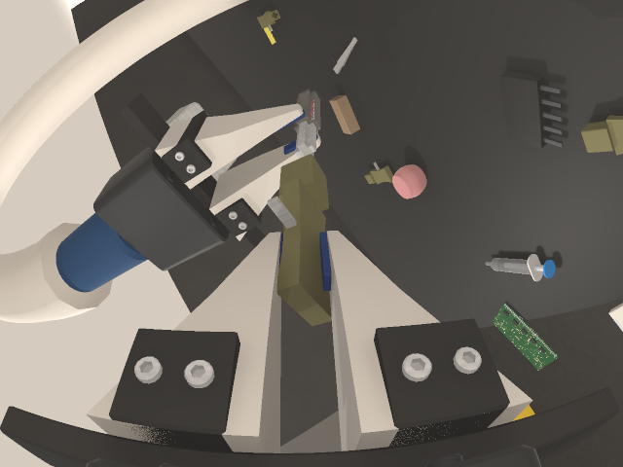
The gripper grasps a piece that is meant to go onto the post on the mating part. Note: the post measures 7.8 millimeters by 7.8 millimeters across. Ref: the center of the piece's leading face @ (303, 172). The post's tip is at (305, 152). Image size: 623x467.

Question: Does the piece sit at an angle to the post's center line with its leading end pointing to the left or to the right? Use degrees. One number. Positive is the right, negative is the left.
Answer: -2

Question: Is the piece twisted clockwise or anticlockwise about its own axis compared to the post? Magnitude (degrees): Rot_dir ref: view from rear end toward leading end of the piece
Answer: 2° clockwise

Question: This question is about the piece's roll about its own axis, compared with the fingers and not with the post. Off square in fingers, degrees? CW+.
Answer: -27°

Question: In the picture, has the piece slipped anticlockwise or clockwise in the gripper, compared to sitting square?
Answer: anticlockwise

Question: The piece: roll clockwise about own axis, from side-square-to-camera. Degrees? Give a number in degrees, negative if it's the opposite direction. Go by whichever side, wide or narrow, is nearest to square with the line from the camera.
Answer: -27

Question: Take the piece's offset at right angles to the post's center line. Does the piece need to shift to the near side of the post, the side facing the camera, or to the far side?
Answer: far

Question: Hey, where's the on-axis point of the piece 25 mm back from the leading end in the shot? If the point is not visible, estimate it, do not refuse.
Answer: (304, 222)

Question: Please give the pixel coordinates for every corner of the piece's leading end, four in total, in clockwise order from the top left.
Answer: (280, 166), (311, 152), (327, 178), (296, 190)

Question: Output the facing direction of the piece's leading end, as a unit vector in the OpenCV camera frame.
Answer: [-0.03, -0.72, 0.69]

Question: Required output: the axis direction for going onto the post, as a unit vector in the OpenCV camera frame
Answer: [0.01, -0.71, 0.70]

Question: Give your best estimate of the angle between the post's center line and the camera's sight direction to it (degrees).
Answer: 32

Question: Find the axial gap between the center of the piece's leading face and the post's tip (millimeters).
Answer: 19

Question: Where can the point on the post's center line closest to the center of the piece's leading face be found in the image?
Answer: (304, 180)

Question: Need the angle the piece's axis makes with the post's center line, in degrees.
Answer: 2
